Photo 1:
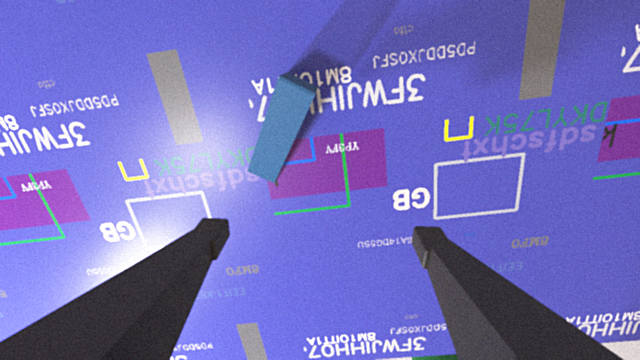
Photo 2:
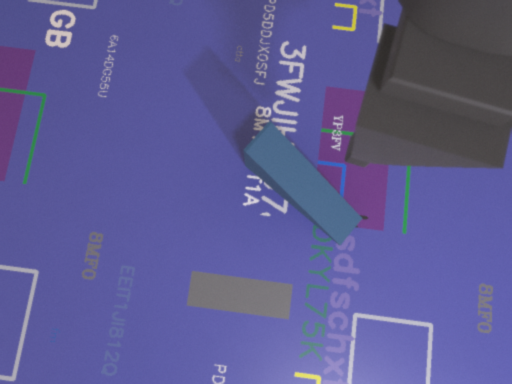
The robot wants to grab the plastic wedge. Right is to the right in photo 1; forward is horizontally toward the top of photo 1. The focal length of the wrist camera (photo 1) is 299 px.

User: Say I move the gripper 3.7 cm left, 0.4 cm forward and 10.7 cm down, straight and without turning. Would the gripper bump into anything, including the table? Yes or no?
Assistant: No

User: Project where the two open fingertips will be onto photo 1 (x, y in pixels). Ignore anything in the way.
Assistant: (222, 142) and (321, 146)

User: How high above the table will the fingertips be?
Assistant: 3.0 cm

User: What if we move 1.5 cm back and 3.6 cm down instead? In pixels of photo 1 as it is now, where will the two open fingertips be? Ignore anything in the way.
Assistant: (254, 215) and (390, 221)

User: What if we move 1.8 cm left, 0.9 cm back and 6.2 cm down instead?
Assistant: (233, 185) and (352, 189)

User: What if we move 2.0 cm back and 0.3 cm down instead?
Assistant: (237, 262) and (404, 269)

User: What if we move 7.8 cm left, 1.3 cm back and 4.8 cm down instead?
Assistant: (120, 200) and (246, 205)
